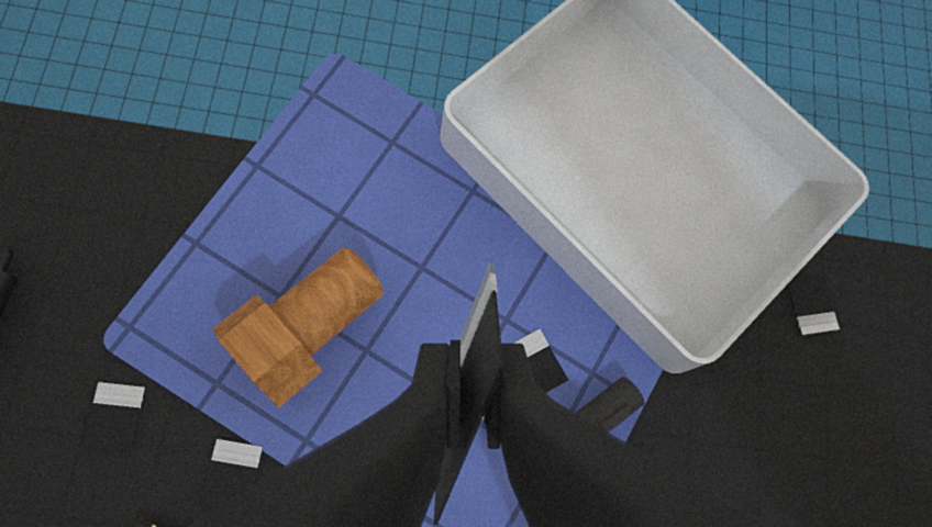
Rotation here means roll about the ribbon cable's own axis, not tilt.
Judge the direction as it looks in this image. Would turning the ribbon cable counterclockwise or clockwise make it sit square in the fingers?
Counterclockwise
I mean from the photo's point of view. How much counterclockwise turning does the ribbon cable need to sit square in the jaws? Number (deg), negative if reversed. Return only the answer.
+19
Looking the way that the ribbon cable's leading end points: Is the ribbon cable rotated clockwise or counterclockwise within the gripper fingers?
Clockwise
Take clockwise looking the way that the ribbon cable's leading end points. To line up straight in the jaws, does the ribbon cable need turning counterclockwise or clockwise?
Counterclockwise
